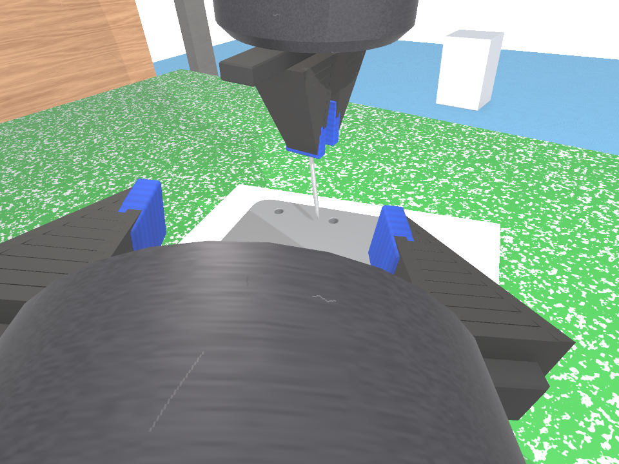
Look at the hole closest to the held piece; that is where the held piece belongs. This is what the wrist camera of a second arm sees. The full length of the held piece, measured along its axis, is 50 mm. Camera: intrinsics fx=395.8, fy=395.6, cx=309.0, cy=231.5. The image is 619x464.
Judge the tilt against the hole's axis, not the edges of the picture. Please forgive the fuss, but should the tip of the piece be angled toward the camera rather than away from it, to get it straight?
No

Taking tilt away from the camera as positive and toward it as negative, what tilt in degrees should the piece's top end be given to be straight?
-31°

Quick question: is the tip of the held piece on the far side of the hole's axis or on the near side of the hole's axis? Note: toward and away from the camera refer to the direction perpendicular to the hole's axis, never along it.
near side

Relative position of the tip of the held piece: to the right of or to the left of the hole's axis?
left

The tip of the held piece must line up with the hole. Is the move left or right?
right

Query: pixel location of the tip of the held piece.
(318, 217)

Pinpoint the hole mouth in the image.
(333, 220)

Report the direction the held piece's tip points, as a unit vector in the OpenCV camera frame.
[0.12, 0.99, 0.10]

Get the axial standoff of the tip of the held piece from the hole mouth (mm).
3

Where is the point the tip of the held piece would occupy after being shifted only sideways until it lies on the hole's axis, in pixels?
(333, 215)

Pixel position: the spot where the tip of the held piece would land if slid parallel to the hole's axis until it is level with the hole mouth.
(318, 223)
